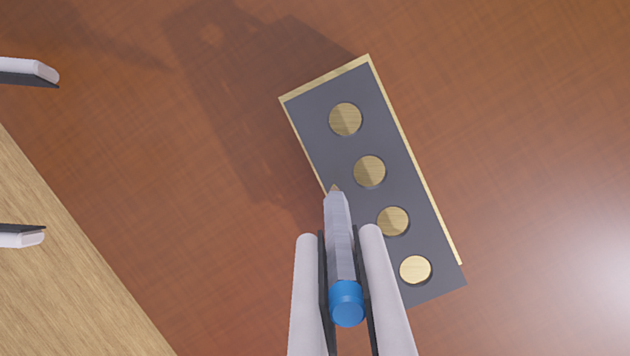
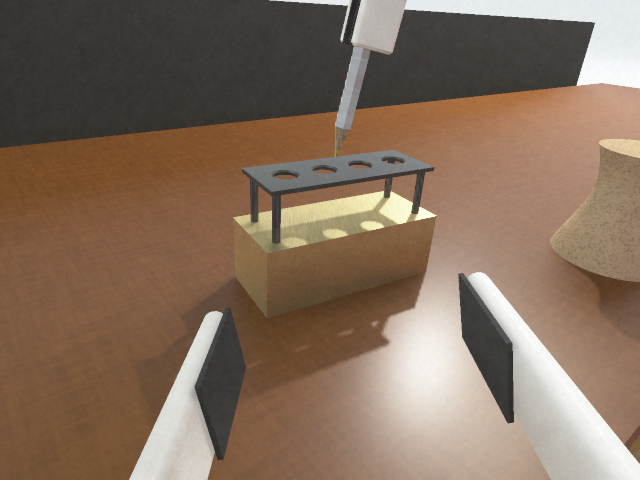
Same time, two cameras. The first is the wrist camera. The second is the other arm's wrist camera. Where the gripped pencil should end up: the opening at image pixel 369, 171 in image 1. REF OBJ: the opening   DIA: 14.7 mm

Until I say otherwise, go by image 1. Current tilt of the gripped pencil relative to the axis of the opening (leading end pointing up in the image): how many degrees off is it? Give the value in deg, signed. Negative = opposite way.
+10
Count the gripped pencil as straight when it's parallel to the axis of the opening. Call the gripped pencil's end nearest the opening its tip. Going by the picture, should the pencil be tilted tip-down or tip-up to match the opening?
tip-down
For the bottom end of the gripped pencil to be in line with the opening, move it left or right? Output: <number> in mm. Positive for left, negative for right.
-16.3
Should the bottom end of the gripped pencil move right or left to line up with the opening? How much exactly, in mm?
16.3 mm right
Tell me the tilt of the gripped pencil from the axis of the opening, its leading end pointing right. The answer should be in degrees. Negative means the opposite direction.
-3
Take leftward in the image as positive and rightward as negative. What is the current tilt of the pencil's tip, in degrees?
3°
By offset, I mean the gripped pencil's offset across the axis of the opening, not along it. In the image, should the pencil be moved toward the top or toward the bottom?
Top
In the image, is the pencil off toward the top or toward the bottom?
Bottom
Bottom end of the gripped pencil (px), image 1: (333, 185)
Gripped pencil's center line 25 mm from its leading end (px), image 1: (336, 209)
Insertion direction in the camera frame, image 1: [0.05, -0.18, 0.98]
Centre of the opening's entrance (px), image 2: (324, 169)
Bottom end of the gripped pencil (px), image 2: (335, 156)
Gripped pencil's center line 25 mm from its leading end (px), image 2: (346, 112)
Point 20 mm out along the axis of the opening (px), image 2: (326, 136)
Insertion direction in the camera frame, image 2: [-0.05, 0.89, 0.45]
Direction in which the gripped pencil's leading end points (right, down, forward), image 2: [-0.23, 0.89, 0.39]
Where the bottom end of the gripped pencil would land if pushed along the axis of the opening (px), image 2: (333, 178)
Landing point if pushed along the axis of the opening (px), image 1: (334, 179)
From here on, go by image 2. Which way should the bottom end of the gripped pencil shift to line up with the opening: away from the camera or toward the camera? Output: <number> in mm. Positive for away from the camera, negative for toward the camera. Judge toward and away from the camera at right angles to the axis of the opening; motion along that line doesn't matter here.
+15.8
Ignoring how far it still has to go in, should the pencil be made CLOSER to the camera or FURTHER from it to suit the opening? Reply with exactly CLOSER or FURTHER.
FURTHER
